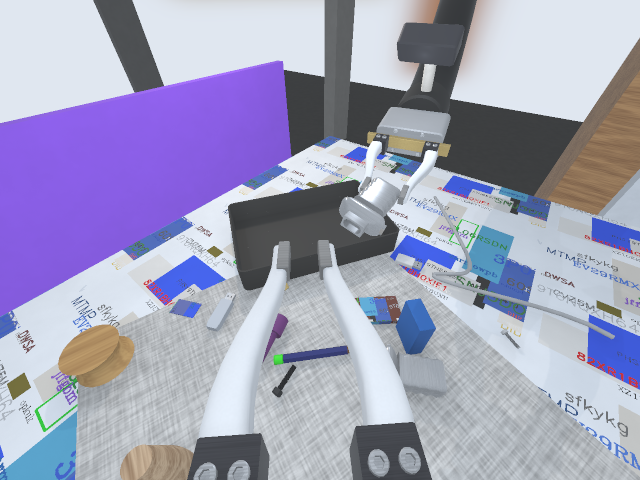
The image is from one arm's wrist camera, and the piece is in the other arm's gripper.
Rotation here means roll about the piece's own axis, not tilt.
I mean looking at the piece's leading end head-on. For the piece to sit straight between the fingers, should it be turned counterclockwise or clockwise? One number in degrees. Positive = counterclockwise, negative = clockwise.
15
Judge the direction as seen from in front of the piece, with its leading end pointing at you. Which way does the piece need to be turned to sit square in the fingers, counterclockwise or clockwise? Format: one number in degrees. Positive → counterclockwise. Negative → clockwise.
15
